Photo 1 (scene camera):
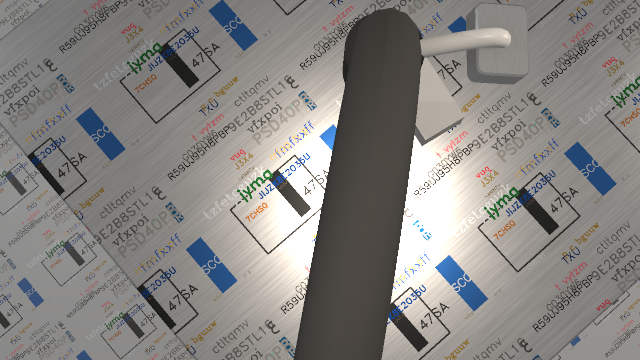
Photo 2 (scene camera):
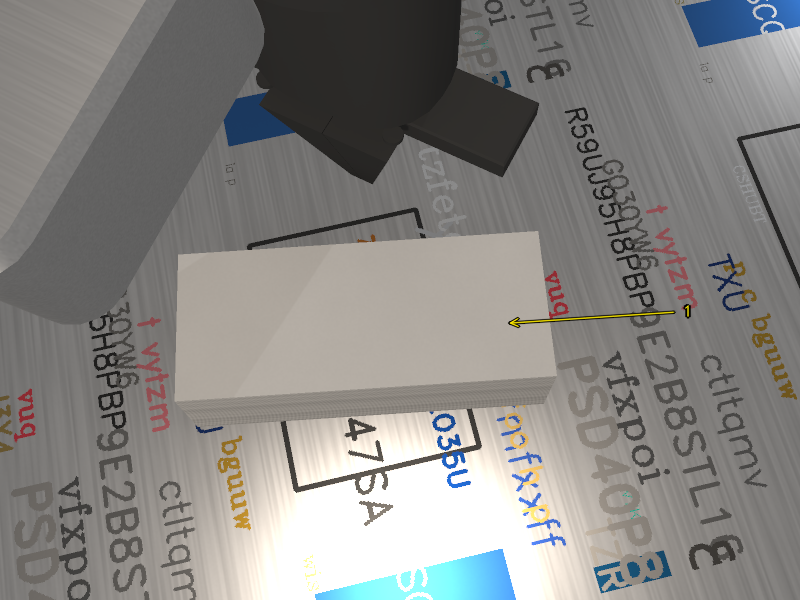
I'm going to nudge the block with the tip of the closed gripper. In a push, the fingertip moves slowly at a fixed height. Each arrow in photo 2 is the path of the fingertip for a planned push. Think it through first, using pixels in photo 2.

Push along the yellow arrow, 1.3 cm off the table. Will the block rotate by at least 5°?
Center of mass: [364, 330]
Path: [673, 312] to [510, 323]
The line of the push goes through the center of mass.
That leaves almost no lever to turn it.
Answer: No.
